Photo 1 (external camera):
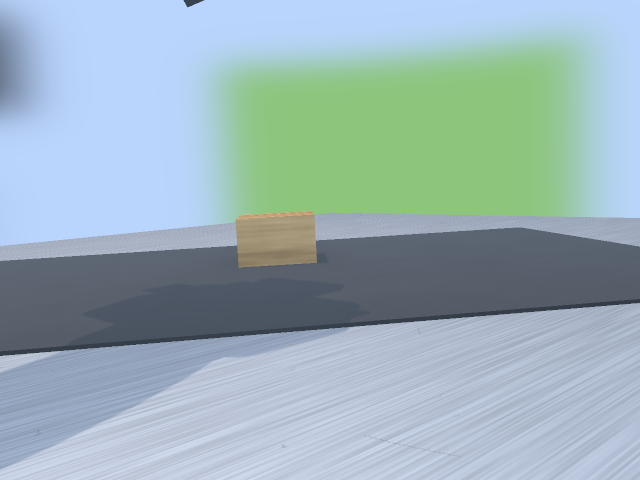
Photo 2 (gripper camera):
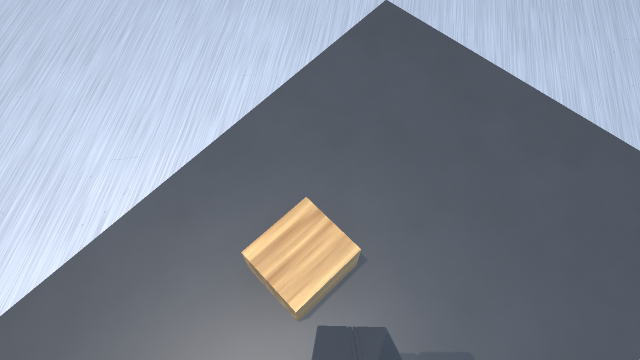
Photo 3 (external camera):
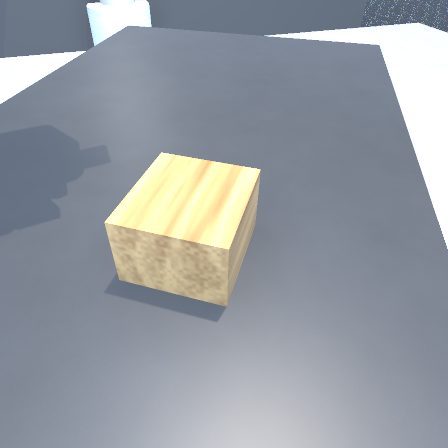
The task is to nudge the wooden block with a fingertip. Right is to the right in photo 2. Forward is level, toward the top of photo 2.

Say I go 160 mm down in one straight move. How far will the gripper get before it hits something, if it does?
All the way
